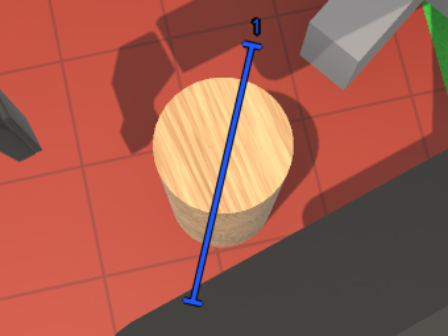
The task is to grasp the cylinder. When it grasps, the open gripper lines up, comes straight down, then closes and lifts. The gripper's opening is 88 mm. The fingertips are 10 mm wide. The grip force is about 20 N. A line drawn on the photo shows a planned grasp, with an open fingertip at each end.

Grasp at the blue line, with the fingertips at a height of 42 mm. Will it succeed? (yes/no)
yes
